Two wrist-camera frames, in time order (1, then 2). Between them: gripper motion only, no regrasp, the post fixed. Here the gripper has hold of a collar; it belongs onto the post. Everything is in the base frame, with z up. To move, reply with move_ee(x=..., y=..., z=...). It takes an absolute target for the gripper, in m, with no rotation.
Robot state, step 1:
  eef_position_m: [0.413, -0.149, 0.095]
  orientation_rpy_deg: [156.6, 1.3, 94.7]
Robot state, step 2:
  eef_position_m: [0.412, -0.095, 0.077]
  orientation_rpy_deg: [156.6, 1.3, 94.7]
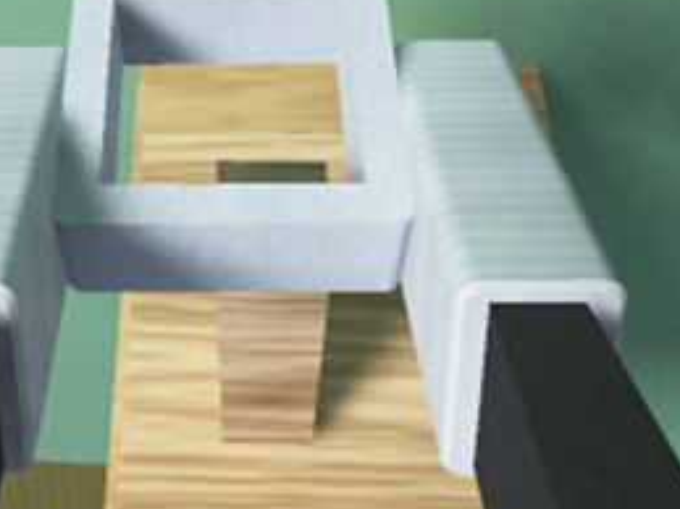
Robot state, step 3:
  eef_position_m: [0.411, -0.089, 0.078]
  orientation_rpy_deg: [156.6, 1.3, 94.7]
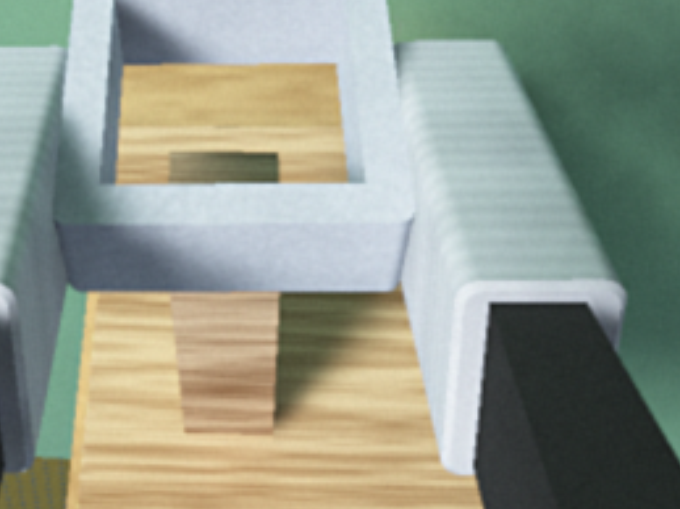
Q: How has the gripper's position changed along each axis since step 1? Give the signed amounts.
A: [-0.002, 0.060, -0.017]

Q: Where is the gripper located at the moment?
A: [0.411, -0.089, 0.078]
